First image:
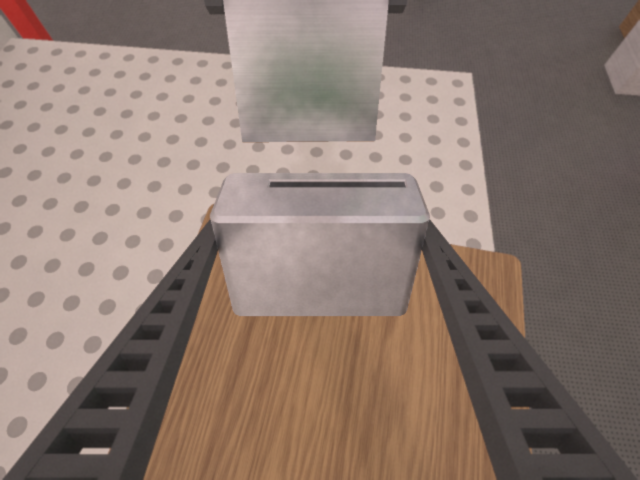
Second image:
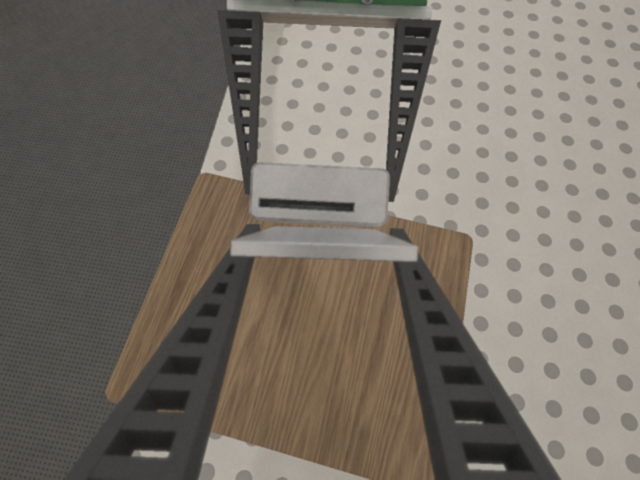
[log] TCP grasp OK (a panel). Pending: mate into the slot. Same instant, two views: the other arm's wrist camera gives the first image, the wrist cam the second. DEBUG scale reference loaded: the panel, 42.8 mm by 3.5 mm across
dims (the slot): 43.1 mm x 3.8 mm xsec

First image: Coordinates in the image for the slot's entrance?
(337, 183)

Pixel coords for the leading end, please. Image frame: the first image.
(308, 140)

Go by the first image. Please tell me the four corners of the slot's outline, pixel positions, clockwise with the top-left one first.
(270, 180), (404, 180), (406, 186), (269, 186)

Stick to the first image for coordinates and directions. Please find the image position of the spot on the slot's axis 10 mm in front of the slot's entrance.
(338, 154)

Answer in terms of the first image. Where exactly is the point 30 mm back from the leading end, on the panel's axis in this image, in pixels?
(306, 35)

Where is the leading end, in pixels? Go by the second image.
(325, 231)

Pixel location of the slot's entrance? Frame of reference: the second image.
(306, 204)

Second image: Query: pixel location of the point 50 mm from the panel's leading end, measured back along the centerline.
(324, 242)

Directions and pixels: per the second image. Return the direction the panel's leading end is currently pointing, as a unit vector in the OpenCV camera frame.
[0.02, -0.08, 1.00]

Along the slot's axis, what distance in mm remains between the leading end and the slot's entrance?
9.1 mm

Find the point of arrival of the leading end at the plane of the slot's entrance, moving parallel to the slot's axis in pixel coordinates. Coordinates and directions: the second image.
(325, 231)

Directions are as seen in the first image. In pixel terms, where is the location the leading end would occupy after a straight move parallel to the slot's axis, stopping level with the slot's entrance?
(309, 165)

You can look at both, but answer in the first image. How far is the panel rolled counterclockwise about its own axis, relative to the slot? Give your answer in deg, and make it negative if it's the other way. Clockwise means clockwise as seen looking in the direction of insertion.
+1

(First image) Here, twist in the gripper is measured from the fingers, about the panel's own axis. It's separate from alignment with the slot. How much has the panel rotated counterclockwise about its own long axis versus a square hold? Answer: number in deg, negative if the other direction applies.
0

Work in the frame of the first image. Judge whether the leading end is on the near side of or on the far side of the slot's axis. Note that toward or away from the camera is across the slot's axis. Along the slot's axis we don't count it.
Far side

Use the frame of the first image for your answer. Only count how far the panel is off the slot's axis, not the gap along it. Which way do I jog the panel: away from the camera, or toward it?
toward

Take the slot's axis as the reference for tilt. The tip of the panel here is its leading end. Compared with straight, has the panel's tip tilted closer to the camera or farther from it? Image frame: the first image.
Closer to the camera.

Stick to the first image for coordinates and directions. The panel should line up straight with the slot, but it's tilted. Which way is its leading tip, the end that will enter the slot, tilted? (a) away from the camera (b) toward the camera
b
